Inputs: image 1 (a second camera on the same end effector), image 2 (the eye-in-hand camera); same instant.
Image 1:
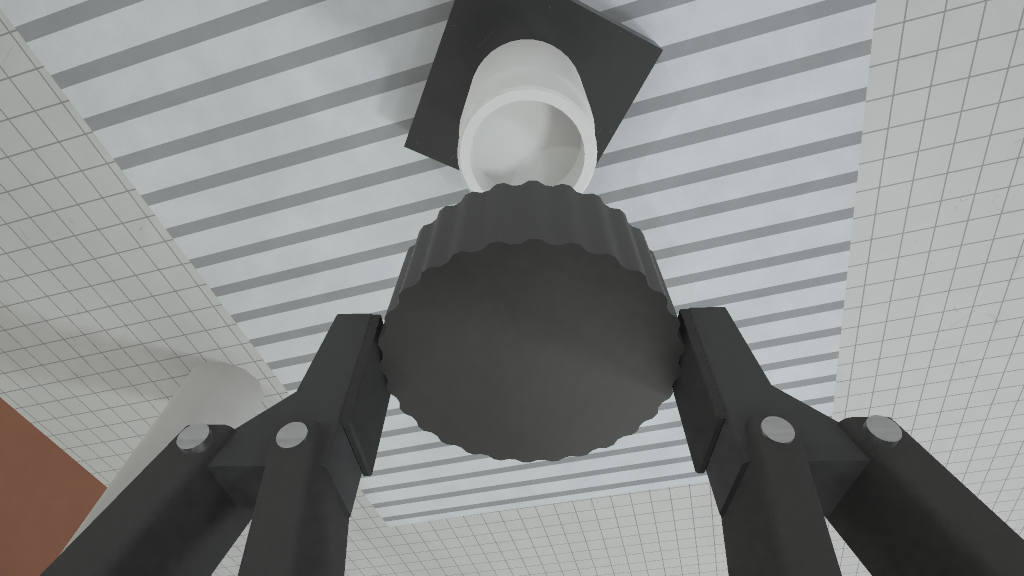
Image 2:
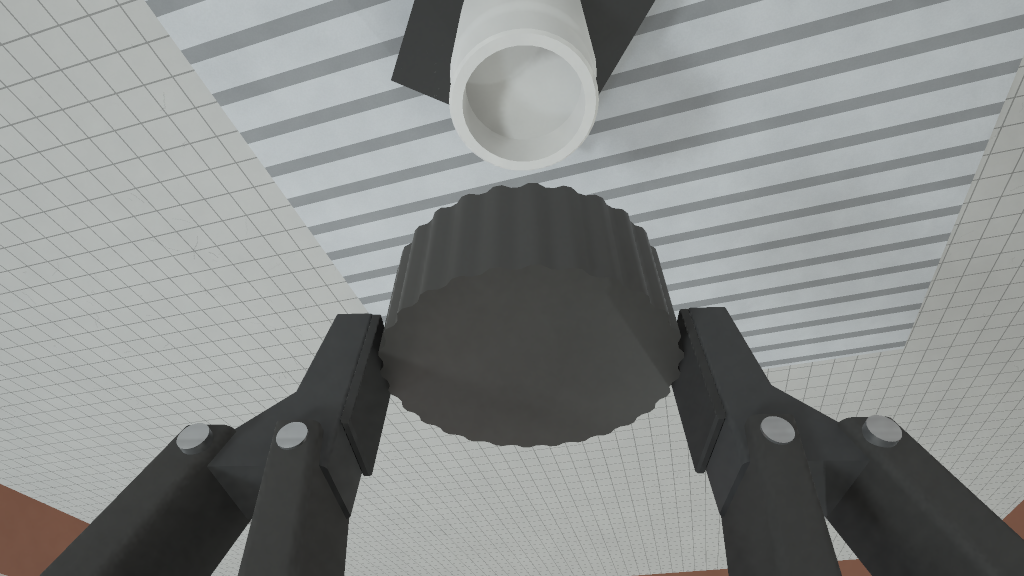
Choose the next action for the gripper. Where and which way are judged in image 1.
It's lined up and straight, so slide it straight on.
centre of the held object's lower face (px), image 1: (529, 299)
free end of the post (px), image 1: (527, 158)
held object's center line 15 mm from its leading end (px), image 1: (529, 344)
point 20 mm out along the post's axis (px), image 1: (527, 181)
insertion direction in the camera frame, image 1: [0.02, -0.58, 0.81]
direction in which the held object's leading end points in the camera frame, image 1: [0.02, -0.59, 0.81]
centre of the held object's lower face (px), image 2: (528, 292)
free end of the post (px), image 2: (523, 108)
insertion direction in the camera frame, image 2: [0.00, -0.72, 0.70]
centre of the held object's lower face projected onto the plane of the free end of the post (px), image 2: (523, 109)
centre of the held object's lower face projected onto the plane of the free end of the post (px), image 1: (527, 157)
